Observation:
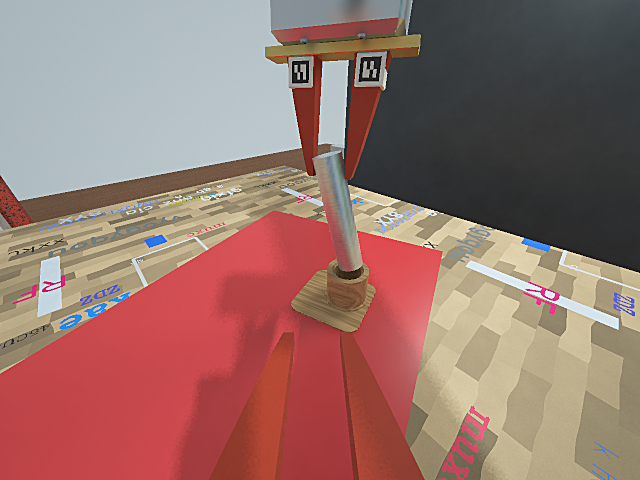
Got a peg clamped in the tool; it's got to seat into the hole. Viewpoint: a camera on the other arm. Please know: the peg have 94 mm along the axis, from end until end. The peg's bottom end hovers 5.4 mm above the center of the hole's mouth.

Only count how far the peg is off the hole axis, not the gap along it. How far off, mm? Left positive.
-2 mm
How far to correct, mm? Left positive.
2 mm
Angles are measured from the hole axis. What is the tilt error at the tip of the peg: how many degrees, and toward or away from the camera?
4° toward the camera
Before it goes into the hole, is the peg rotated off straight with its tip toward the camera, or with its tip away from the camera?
It's rotated with its tip toward the camera.
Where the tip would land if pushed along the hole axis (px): (350, 269)
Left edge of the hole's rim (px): (334, 268)
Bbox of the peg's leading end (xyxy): [338, 257, 362, 271]
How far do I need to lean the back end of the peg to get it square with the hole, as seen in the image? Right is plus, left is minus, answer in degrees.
14°
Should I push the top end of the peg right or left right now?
Right
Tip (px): (350, 264)
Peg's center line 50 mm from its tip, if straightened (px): (354, 212)
